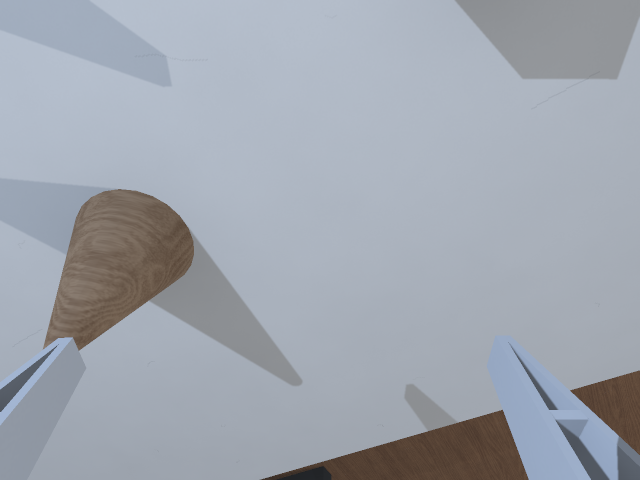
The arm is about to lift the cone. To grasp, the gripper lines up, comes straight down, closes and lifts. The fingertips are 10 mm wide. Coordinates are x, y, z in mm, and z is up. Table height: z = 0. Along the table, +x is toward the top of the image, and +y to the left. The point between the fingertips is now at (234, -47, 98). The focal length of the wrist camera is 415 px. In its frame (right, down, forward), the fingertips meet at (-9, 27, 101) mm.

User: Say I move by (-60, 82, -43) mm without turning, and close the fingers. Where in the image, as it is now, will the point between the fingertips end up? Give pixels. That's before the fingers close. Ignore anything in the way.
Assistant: (98, 375)

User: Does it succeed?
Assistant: No

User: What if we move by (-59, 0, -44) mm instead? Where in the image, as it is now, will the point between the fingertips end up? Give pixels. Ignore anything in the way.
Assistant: (299, 371)

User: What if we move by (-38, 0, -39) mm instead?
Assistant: (297, 346)

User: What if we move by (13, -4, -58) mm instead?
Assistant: (308, 199)

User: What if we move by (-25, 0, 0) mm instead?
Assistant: (288, 415)

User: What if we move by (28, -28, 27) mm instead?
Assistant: (443, 360)

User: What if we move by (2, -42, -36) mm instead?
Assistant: (425, 262)

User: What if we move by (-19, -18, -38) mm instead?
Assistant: (347, 309)
